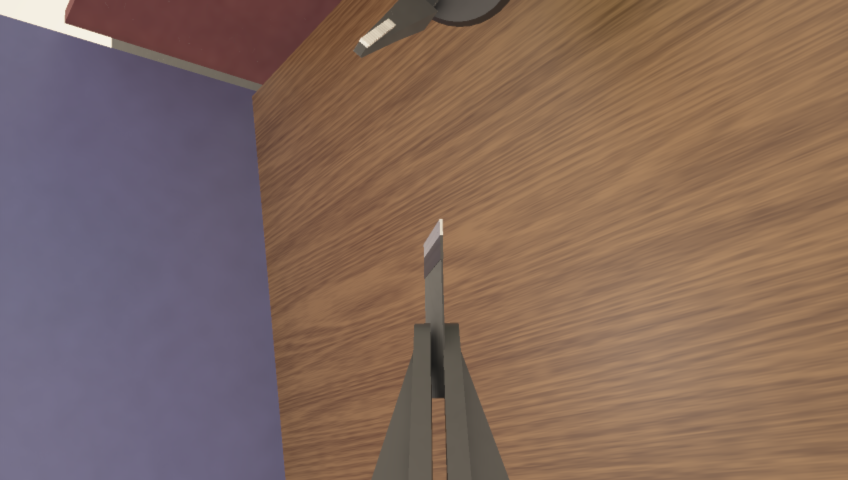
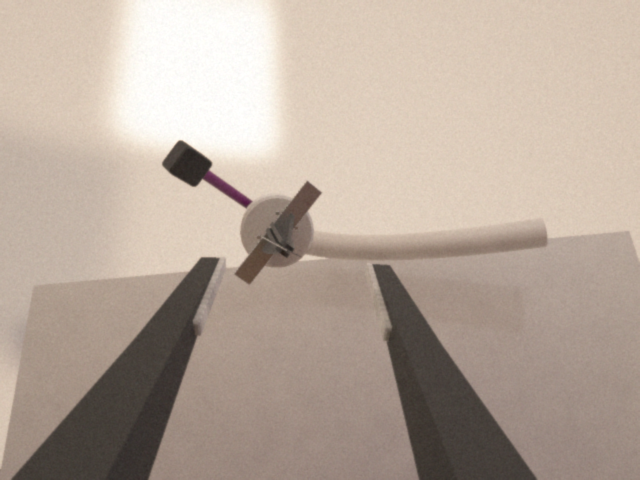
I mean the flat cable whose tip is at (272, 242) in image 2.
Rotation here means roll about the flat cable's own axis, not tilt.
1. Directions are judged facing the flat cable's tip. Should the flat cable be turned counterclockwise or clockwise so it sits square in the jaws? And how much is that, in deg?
Clockwise, 11°
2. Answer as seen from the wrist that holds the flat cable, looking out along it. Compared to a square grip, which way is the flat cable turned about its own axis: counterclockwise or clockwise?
Clockwise
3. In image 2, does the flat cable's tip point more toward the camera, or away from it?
Toward
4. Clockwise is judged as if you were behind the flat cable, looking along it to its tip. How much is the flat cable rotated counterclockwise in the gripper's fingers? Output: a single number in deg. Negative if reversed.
-11
